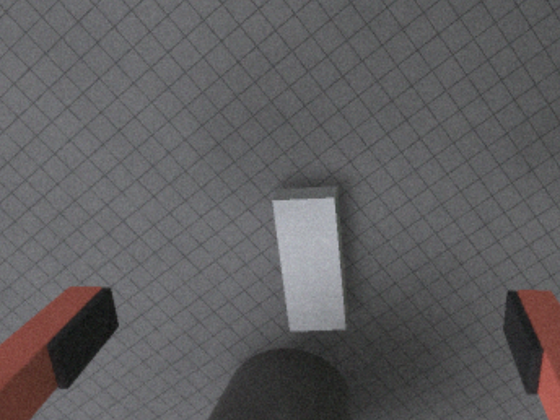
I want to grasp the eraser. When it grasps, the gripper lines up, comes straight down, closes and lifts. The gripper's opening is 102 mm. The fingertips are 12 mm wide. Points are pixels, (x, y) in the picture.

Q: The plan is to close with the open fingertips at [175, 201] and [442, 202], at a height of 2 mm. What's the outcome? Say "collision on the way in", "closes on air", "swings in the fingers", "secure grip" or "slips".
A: secure grip
